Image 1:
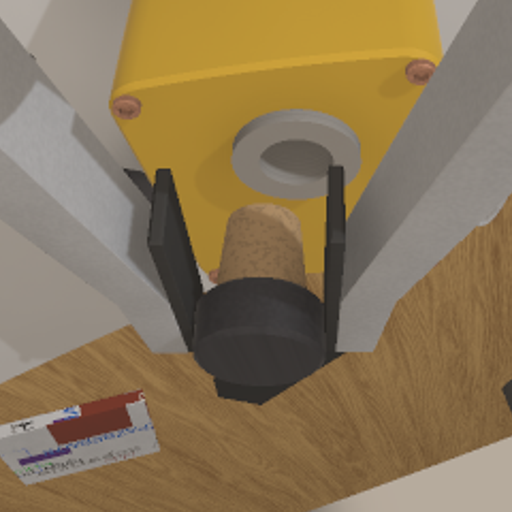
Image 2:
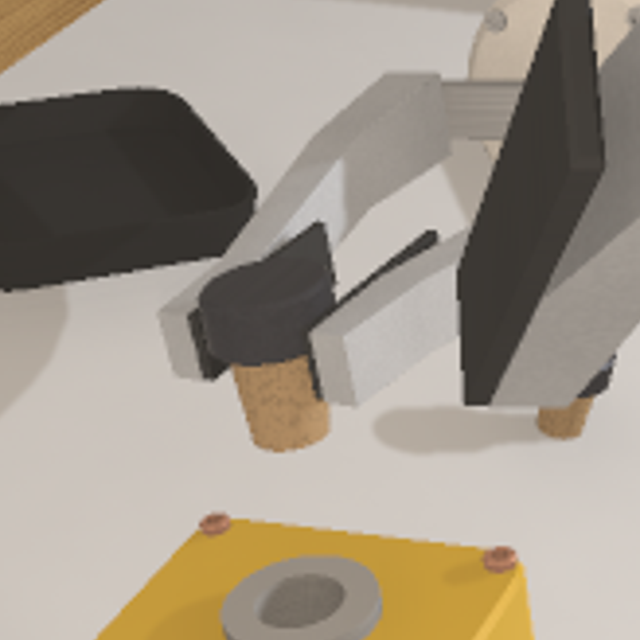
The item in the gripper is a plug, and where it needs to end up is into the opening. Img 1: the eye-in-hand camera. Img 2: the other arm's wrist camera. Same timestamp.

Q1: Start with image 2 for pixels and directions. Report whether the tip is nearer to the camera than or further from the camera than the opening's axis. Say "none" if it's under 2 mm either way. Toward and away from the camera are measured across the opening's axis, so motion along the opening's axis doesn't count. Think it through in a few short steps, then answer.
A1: Image 2: tip at (291, 433), opening at (299, 600)
Image 1: tip at (263, 225), opening at (296, 162)
Let g be the gap along the axis, d the offset away from image 2's camera, and s the offset to the right in image 2
s ≈ 5.5 mm
In image 2 it looks 30.9 mm out along the axis: 0.83 g + 0.56 d - 0.01 s = 30.9
In image 1 it looks 12.7 mm out along the axis: 0.79 g - 0.44 d - 0.43 s = 12.7
Solving: g = 27.3 mm, d = 14.8 mm
Answer: Further

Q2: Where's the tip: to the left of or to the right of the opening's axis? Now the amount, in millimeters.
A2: Right, 5.5 mm
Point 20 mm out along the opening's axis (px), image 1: (295, 233)
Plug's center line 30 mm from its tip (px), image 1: (258, 360)
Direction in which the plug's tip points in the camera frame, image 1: [0.00, -0.94, 0.34]
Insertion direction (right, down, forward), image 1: [0.00, -0.95, 0.30]
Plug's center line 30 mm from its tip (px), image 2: (263, 283)
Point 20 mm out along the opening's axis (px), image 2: (278, 511)
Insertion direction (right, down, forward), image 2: [0.23, 0.82, 0.52]
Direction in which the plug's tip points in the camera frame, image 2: [0.20, 0.84, 0.50]
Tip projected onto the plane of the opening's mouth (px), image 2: (318, 553)
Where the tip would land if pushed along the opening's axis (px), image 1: (267, 123)

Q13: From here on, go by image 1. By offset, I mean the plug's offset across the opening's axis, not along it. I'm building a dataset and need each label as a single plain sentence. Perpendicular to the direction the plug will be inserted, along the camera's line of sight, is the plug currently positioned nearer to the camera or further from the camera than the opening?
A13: It is positioned nearer to the camera.
